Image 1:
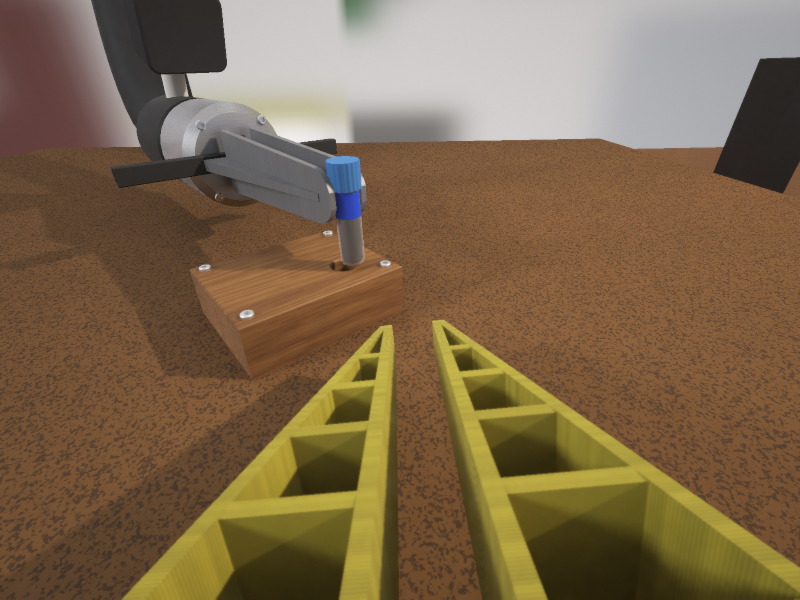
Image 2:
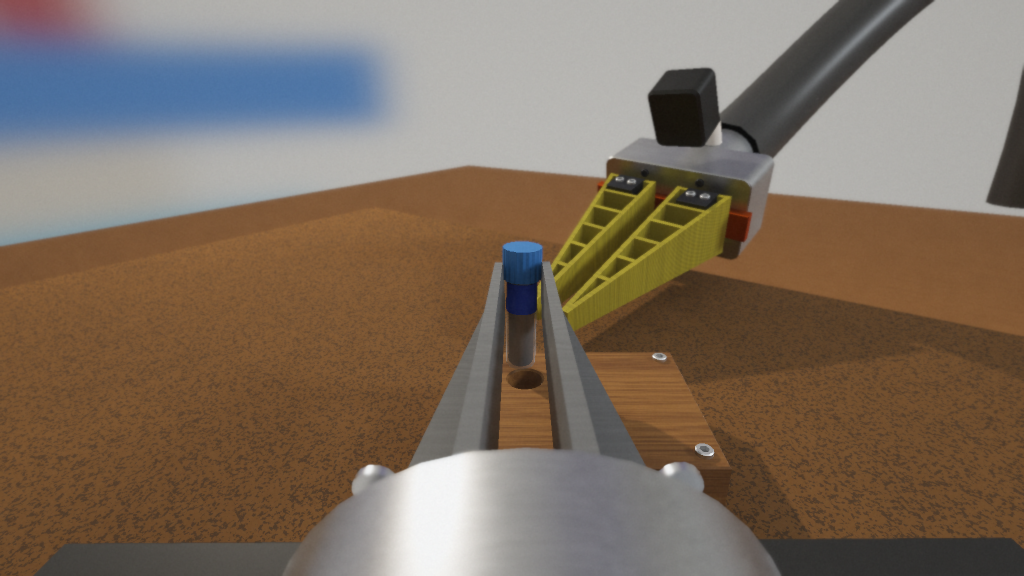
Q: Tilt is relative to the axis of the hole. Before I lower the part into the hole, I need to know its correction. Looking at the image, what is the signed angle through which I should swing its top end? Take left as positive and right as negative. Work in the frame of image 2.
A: 2°
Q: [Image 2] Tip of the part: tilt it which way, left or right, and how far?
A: 2° to the right
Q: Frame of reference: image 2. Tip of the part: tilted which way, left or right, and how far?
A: 2° to the left
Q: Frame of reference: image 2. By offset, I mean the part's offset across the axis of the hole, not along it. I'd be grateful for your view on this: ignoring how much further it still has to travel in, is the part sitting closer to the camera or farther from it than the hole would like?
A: farther
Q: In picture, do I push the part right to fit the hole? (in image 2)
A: Yes
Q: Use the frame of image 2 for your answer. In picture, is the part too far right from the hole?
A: No
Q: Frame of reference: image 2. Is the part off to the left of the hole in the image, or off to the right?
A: It's off to the left.
